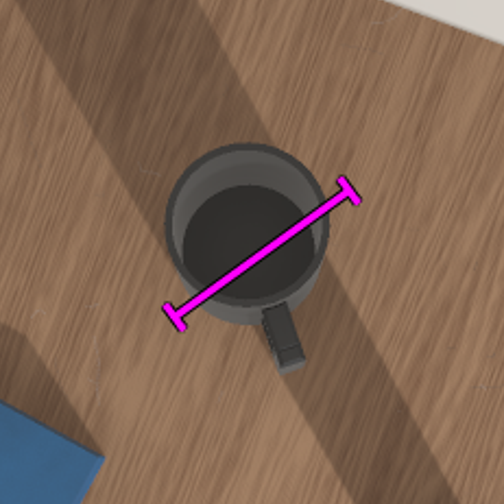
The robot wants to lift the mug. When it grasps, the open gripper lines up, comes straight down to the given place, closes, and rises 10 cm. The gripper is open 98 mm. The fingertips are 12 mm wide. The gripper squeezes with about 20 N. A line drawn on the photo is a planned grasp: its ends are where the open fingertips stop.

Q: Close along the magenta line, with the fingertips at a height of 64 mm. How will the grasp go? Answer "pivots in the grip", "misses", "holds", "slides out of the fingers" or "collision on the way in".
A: holds
